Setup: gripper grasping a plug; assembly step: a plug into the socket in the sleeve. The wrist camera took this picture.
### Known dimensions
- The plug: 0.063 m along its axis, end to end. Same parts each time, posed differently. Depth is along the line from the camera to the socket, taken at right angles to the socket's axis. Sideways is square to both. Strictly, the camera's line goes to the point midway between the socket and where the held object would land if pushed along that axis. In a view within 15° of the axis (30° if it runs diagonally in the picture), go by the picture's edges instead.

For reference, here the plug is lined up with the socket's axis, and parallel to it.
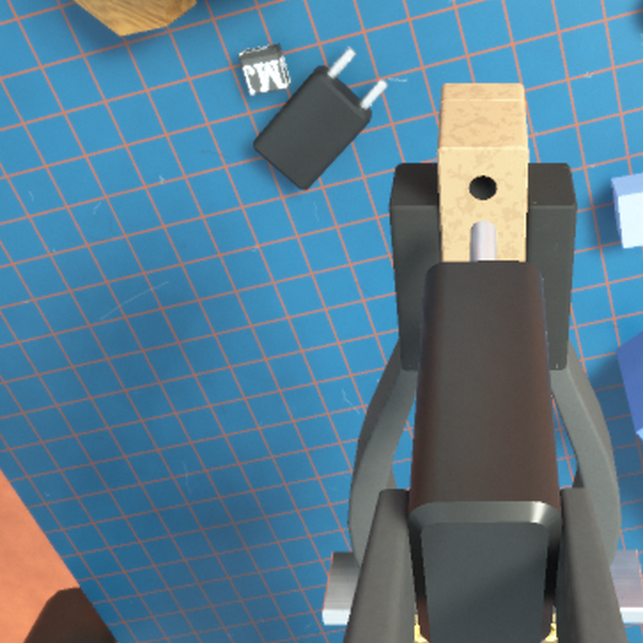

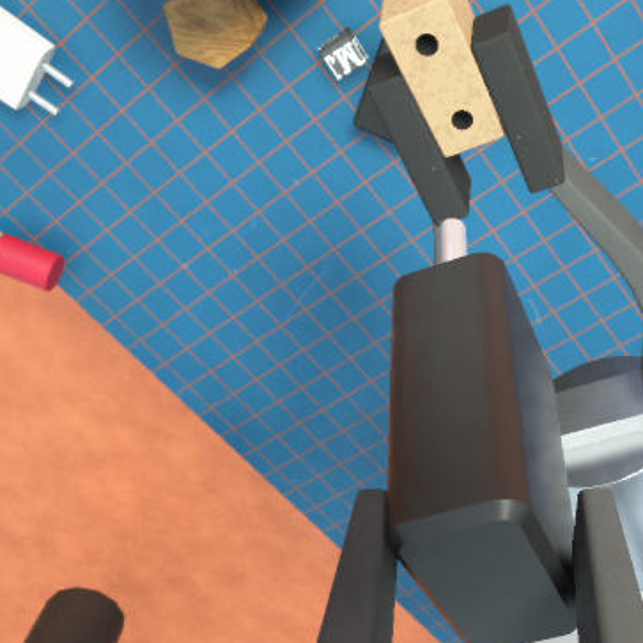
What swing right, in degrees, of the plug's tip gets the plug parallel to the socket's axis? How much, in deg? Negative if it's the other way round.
+2
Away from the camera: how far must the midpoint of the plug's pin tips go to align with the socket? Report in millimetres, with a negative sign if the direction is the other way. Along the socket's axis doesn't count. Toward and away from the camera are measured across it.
-1.0
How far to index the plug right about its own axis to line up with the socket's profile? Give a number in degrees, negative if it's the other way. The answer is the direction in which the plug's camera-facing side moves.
-3
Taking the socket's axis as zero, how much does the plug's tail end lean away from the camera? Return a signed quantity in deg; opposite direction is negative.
-1
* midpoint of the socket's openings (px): [445, 83]

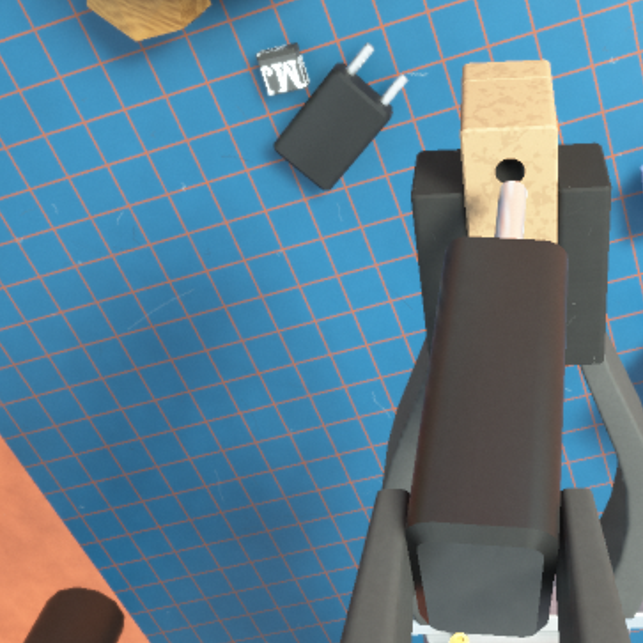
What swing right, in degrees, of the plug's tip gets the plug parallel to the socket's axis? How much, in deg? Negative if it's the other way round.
-5
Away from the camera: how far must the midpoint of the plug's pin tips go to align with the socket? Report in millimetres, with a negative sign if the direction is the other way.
+1.9
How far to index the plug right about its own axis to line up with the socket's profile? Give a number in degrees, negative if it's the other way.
-3
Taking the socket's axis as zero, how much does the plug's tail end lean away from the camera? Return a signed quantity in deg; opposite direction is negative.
+9
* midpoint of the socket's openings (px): [511, 220]

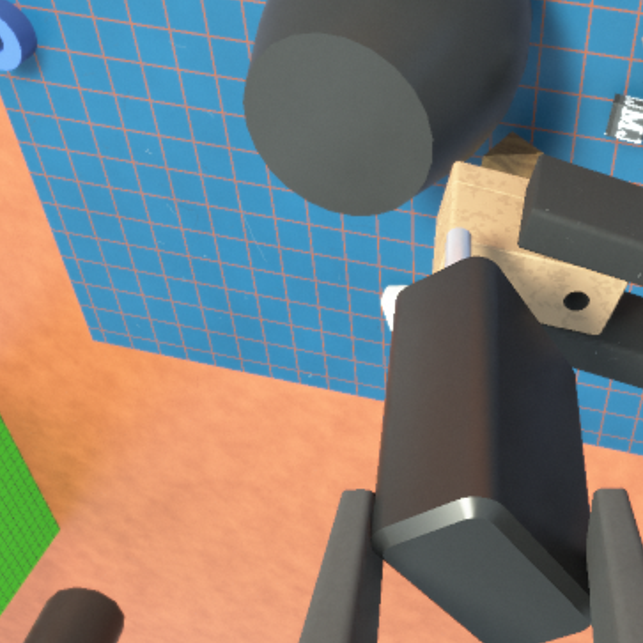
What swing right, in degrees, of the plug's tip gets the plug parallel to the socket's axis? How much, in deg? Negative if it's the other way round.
+1
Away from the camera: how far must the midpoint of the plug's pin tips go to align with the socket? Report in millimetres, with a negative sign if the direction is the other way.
+10.1
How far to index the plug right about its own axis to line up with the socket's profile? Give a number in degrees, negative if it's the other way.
-43
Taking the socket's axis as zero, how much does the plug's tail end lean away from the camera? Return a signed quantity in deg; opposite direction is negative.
-4
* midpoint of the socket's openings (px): [528, 290]

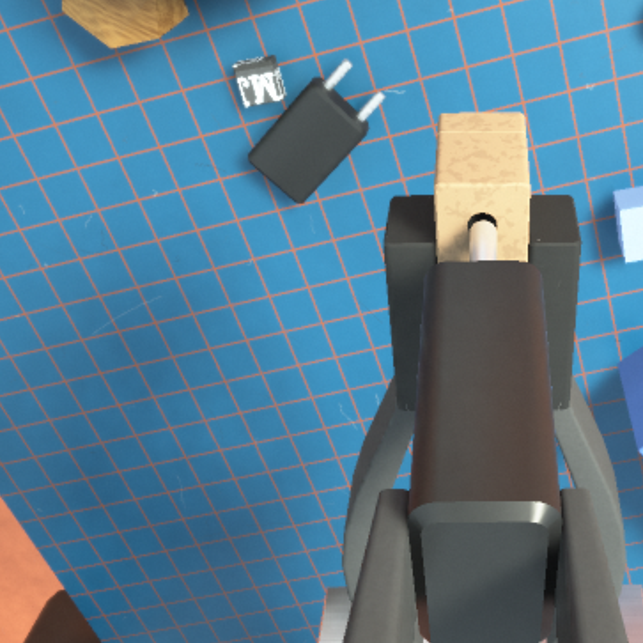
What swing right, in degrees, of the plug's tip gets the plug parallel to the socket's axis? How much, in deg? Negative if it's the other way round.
0
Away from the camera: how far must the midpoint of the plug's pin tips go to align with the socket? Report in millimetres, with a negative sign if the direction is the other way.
0.0
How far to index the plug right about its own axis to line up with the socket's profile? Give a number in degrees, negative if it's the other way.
0
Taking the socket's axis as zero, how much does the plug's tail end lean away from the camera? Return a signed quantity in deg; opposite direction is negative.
0
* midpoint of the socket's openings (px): [482, 270]

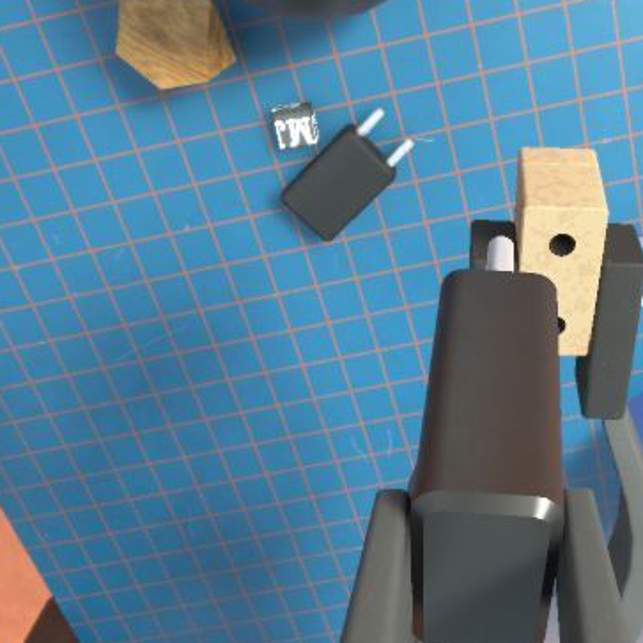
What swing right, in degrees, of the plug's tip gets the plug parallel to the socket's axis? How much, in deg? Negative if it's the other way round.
-3
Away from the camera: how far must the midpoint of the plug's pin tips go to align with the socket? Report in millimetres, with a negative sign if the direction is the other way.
+9.7
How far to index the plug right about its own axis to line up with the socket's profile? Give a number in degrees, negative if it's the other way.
-1
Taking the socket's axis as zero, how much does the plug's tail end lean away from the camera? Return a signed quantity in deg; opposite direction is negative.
0
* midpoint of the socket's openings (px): [557, 287]

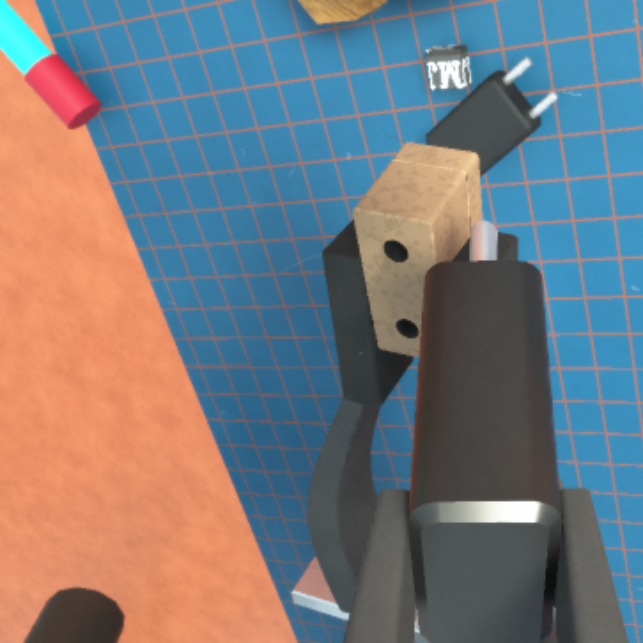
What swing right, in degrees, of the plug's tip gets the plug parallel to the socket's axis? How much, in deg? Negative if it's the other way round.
+17
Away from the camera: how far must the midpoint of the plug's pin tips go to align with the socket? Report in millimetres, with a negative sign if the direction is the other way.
+18.2
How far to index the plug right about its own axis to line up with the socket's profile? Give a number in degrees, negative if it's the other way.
-3
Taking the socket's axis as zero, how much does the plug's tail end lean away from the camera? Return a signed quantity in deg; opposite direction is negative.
-11
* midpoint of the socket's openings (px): [401, 291]

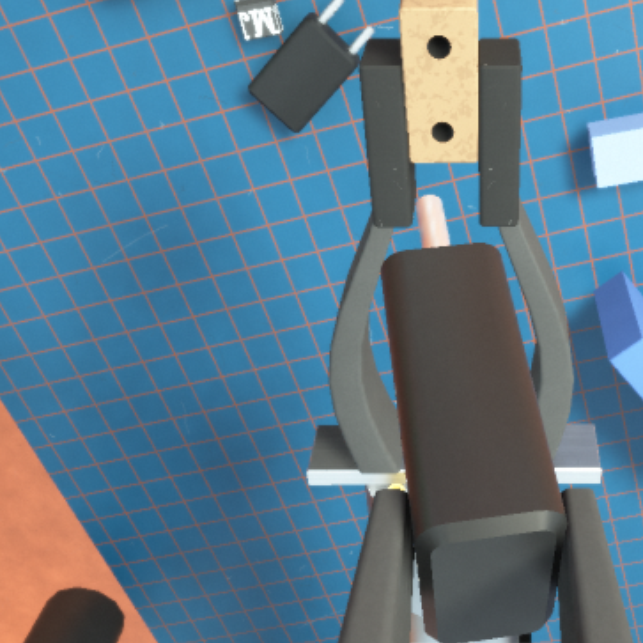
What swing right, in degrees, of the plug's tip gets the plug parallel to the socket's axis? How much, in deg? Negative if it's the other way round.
+9
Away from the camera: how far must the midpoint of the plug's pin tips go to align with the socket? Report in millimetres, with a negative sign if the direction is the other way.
0.0
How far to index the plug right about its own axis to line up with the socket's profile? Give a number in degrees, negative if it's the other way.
0
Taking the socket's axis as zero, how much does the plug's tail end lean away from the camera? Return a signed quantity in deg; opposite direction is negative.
+6
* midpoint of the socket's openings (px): [440, 91]
